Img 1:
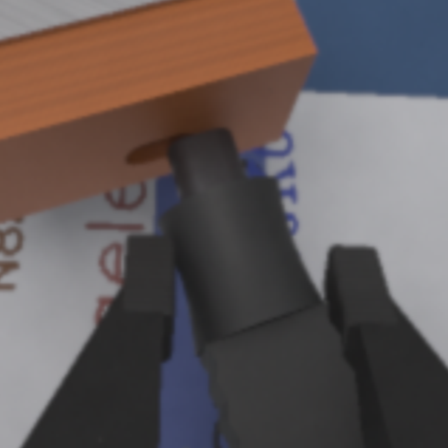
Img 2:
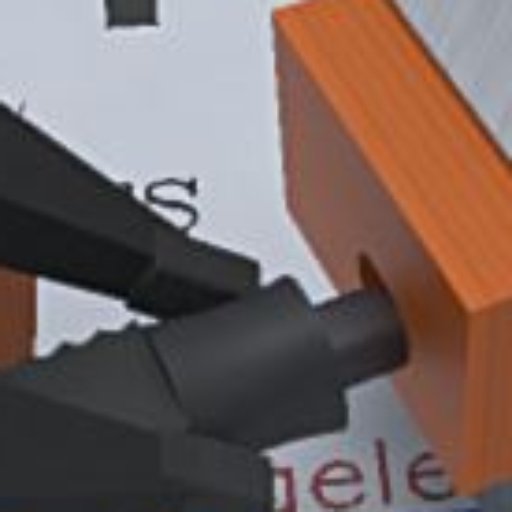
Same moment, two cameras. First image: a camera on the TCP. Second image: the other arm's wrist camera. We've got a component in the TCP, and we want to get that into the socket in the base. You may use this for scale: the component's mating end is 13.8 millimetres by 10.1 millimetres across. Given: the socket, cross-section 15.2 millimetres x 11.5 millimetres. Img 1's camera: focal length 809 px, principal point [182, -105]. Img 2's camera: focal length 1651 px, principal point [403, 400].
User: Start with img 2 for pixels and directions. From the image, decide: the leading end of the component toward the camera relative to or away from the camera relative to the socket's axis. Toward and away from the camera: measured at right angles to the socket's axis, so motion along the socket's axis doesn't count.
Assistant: toward
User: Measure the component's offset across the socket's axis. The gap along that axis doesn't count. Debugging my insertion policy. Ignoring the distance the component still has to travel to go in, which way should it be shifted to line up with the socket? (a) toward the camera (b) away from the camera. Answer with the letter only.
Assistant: b
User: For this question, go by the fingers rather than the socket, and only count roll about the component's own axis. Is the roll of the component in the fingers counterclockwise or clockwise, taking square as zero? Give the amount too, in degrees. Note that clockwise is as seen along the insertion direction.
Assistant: 1 degree clockwise
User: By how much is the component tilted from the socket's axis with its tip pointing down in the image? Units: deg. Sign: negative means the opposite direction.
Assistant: 0
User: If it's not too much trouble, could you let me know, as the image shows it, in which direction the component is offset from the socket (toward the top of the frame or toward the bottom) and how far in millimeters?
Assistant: Toward the bottom of the frame, 4.6 mm
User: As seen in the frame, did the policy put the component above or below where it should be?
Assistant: Below
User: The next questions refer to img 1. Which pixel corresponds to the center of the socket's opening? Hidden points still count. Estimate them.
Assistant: [161, 149]
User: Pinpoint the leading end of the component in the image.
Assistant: [198, 141]
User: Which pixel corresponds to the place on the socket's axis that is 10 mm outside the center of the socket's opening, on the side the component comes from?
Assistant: [175, 197]
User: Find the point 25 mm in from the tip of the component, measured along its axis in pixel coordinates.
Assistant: [240, 269]
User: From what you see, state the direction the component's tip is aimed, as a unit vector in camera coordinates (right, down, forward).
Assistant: [-0.30, -0.77, 0.56]
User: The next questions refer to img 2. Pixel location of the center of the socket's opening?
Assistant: [378, 296]
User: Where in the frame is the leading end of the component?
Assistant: [391, 324]
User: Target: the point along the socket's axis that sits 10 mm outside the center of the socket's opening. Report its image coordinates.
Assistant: [319, 318]
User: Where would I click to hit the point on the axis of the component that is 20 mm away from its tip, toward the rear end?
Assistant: [268, 369]
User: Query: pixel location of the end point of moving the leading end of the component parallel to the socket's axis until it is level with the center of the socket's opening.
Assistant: [399, 321]
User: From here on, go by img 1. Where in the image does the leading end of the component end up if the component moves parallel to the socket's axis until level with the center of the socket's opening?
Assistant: [196, 135]
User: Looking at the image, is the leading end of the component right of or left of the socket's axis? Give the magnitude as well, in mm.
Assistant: 7.6 mm right
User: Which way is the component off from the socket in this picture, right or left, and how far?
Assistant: Right, 7.6 mm
